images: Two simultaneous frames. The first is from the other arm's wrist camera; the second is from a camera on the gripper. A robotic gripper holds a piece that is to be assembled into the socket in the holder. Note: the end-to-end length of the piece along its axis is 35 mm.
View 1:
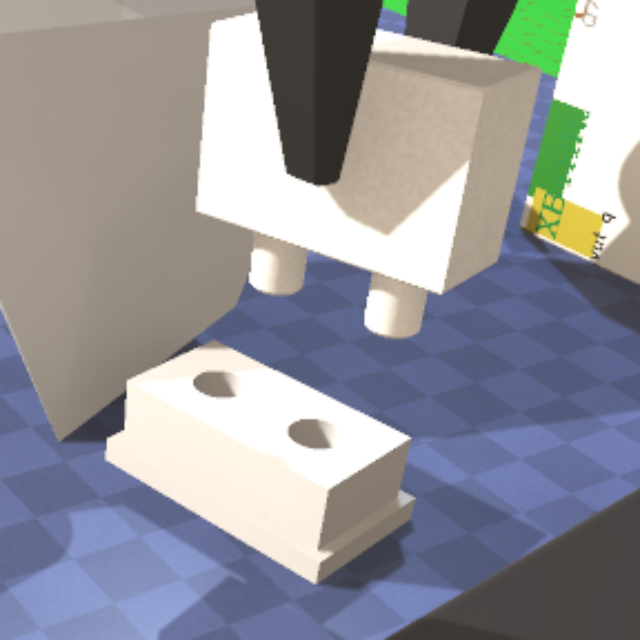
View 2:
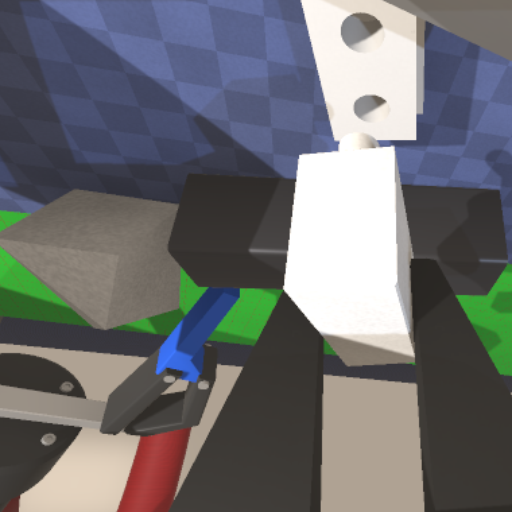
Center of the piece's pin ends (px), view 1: (332, 306)
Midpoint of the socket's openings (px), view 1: (266, 408)
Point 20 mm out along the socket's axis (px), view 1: (283, 287)
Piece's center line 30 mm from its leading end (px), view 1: (366, 83)
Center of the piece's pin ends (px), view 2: (368, 177)
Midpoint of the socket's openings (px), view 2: (367, 74)
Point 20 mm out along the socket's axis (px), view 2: (363, 147)
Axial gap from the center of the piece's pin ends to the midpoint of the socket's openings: 20.4 mm
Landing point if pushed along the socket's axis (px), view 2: (371, 106)
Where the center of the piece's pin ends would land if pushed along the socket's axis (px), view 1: (311, 431)
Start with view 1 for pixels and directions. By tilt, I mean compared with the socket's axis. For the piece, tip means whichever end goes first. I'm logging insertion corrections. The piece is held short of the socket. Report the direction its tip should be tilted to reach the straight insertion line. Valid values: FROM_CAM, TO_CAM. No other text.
FROM_CAM
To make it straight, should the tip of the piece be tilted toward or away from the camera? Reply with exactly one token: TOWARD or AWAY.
AWAY
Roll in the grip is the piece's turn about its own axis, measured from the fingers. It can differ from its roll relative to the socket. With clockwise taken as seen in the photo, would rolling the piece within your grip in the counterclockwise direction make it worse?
Yes
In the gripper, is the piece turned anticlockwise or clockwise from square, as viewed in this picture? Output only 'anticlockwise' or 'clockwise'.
anticlockwise
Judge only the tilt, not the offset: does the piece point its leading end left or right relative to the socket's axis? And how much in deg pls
Right, 1°
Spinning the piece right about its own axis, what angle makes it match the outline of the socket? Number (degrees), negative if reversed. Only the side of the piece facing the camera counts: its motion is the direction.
-4
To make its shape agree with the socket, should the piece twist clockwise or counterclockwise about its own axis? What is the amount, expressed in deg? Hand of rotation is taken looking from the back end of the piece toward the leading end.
Clockwise, 4°
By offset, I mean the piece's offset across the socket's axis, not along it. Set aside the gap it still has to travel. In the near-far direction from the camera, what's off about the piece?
It's too near the camera.
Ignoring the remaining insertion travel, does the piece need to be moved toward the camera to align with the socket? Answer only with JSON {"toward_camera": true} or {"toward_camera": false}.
{"toward_camera": false}
